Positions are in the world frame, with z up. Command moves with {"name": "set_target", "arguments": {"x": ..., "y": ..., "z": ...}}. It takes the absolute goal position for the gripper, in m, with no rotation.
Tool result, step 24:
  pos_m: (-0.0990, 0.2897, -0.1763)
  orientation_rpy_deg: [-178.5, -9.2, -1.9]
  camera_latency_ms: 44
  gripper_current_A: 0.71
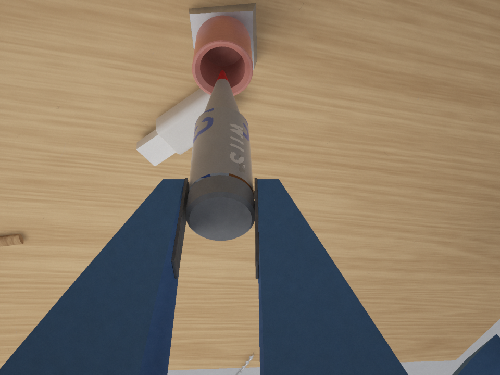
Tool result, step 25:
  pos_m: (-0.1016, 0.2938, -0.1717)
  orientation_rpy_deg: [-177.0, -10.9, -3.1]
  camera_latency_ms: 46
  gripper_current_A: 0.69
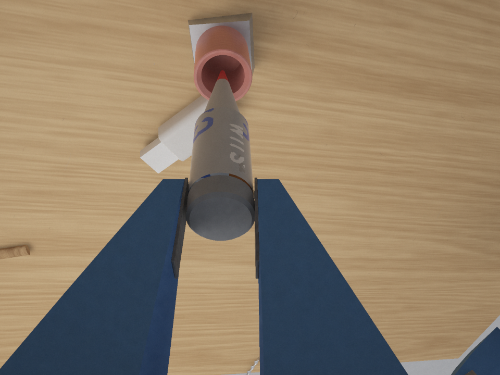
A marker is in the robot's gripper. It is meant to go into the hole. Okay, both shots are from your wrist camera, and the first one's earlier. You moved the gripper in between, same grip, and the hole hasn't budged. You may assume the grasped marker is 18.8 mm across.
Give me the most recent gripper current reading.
0.69 A

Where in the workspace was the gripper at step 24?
(-0.0990, 0.2897, -0.1763)

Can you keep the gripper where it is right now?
{"name": "set_target", "arguments": {"x": -0.1016, "y": 0.2938, "z": -0.1717}}
